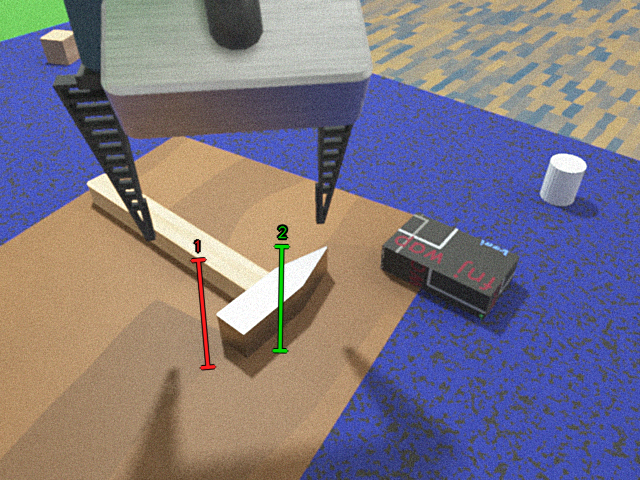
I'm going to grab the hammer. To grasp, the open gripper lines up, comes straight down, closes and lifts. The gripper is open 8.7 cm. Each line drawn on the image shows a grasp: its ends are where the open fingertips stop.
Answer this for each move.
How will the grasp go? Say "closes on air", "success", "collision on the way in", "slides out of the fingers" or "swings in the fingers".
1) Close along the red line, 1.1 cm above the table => collision on the way in
